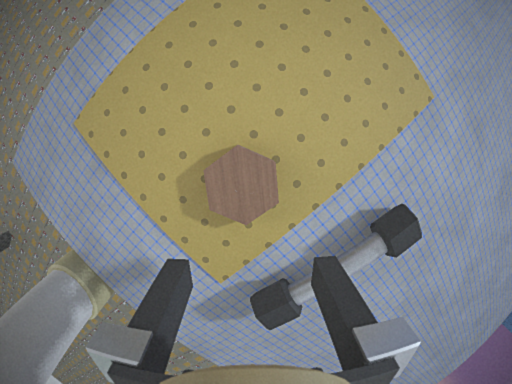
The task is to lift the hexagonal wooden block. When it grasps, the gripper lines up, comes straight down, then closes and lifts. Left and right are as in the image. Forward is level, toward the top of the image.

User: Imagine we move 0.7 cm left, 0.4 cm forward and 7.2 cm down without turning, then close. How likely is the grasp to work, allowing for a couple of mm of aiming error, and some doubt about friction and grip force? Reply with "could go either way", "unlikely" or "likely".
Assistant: unlikely

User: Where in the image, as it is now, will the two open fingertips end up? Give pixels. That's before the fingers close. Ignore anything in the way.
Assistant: (201, 223) and (284, 222)

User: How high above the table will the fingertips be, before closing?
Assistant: 1.0 cm

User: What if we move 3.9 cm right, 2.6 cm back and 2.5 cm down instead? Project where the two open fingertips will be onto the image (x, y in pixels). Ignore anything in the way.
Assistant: (254, 283) and (348, 276)

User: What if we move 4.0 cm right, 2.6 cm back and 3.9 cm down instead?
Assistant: (255, 273) and (343, 268)

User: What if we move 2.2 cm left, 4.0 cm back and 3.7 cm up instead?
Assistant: (154, 354) and (279, 361)

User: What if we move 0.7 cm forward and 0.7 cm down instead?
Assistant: (192, 258) and (310, 256)
